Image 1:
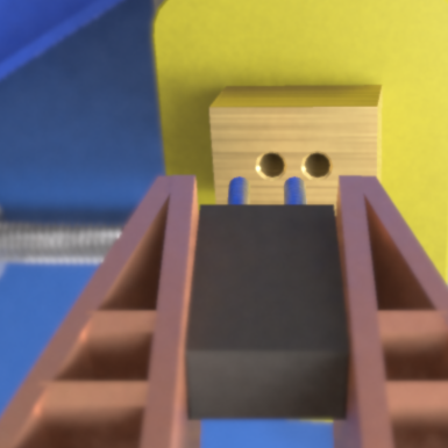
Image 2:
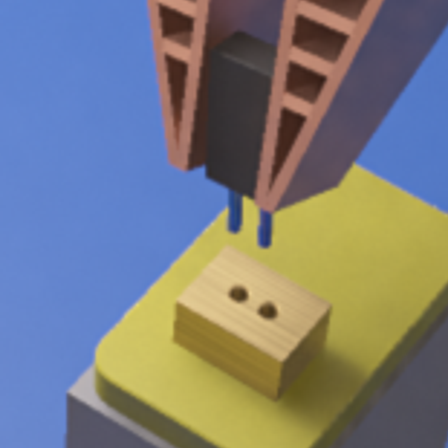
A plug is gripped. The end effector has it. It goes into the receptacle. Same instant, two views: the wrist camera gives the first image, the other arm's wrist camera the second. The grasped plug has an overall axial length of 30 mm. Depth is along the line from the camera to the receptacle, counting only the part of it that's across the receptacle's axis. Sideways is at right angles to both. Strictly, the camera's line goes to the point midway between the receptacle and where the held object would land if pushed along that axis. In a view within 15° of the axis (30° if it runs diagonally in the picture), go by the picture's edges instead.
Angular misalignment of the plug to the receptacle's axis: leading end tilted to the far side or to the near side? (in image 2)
Near side
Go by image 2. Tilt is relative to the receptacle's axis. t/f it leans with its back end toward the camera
false
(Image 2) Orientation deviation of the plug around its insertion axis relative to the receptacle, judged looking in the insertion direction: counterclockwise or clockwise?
clockwise
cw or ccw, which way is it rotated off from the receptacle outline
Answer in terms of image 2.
cw
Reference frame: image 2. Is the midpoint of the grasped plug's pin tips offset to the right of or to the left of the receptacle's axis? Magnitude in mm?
1.9 mm left
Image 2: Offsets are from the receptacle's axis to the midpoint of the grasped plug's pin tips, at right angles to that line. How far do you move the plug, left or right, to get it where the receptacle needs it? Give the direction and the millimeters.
1.9 mm right
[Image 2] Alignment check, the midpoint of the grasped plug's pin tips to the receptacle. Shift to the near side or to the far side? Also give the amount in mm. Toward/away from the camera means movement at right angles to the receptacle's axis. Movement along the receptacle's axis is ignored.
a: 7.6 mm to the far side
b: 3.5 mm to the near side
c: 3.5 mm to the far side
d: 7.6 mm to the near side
c
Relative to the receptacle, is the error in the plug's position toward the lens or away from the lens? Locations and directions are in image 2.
Toward the lens
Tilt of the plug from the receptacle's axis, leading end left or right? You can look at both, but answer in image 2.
Right
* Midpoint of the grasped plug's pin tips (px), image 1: (267, 186)
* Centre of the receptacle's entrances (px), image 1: (294, 166)
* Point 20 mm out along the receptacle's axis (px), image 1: (266, 233)
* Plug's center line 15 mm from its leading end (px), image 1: (267, 273)
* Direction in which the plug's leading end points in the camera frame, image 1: [0.00, -0.59, 0.81]
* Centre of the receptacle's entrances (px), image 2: (254, 302)
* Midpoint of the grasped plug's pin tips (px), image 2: (249, 236)
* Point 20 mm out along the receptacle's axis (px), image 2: (266, 210)
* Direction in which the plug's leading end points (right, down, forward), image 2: [-0.03, 0.76, 0.65]
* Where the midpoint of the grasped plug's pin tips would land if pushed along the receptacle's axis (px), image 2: (239, 319)
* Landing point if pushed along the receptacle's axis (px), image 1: (292, 131)
